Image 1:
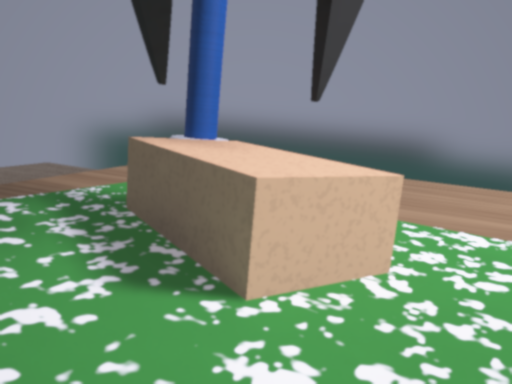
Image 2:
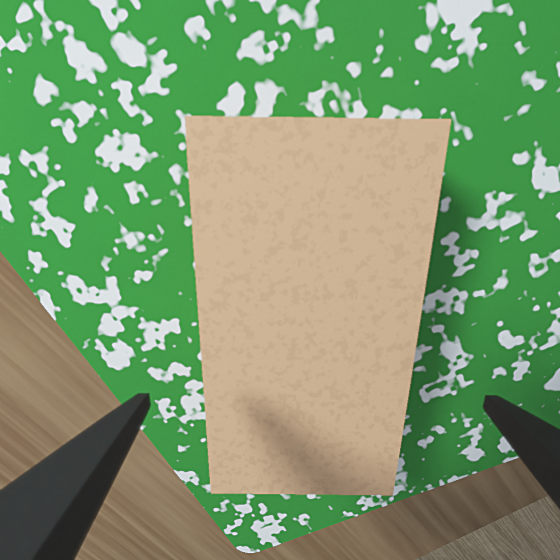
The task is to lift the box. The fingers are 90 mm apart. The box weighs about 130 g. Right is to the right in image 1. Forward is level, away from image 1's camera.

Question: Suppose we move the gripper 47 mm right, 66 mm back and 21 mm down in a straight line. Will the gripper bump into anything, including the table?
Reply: No
